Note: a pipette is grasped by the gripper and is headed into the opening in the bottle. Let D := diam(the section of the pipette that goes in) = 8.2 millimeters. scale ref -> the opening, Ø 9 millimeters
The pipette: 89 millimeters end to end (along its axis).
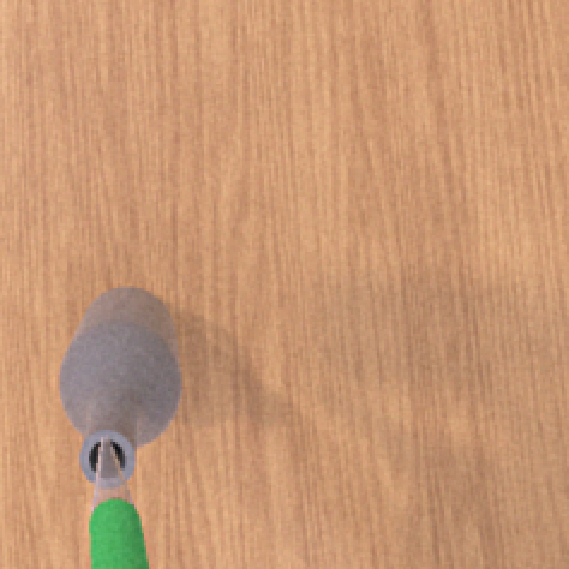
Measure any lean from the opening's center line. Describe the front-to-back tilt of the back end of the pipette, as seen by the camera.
Leaning away from the camera

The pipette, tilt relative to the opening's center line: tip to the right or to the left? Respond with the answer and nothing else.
Left

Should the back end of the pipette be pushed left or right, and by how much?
Left, 8°

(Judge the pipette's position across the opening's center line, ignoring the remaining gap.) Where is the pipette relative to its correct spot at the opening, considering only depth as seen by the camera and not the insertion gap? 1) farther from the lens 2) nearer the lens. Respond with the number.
2

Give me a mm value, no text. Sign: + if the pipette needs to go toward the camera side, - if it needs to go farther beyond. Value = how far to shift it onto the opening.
-14.8
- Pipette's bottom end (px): (105, 439)
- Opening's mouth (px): (107, 459)
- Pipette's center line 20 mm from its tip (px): (111, 490)
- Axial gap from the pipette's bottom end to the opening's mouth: 29.3 mm
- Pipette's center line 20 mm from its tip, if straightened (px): (97, 479)
